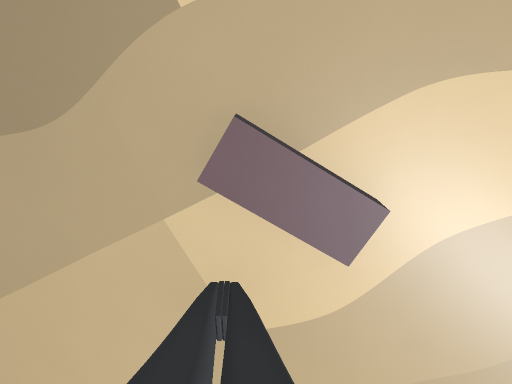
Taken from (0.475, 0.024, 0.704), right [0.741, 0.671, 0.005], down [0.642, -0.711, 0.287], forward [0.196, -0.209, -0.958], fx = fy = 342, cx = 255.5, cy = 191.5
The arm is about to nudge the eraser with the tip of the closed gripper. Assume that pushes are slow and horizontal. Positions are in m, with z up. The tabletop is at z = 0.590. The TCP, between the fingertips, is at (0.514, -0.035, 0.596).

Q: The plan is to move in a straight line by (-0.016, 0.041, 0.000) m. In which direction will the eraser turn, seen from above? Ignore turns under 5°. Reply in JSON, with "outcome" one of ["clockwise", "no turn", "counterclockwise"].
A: {"outcome": "clockwise"}

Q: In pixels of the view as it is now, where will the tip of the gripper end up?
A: (268, 182)

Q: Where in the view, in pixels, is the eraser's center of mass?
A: (292, 190)

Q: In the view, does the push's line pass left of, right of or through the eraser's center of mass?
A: Left of it
